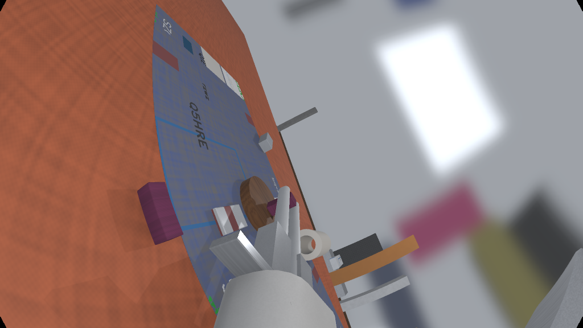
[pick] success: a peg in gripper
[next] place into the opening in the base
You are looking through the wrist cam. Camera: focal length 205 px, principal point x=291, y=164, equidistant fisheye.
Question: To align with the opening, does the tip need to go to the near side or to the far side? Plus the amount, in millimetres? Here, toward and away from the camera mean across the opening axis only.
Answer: Unclear from this view: probably between 5.0 mm to the near side and 8.0 mm to the far side. A closer look or another angle would help.
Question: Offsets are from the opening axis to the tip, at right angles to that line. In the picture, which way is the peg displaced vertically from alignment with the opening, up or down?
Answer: Up
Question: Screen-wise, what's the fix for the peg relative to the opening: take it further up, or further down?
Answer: Take it further down on the screen.
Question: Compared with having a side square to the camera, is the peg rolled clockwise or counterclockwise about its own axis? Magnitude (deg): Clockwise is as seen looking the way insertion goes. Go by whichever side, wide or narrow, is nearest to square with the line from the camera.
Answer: Hard to tell from this view: probably between 14 degrees counterclockwise and 56 degrees counterclockwise. A closer look or another angle would help.
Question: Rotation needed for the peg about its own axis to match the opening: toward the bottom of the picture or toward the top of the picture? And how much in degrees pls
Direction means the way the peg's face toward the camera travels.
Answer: Can't tell exactly from this view: somewhere between 23 degrees up and 19 degrees down. A closer look or another angle would help.
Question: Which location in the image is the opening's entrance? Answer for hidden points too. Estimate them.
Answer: x=270, y=212
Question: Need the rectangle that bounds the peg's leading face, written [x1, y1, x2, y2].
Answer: [266, 202, 273, 216]
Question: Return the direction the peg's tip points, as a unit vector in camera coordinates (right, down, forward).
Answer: [-0.89, 0.44, 0.16]
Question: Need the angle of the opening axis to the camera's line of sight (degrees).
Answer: 70
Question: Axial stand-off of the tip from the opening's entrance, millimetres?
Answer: 1.3 mm
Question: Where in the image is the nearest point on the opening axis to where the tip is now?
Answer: x=271, y=212
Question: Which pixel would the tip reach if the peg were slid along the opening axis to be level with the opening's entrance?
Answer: x=268, y=209
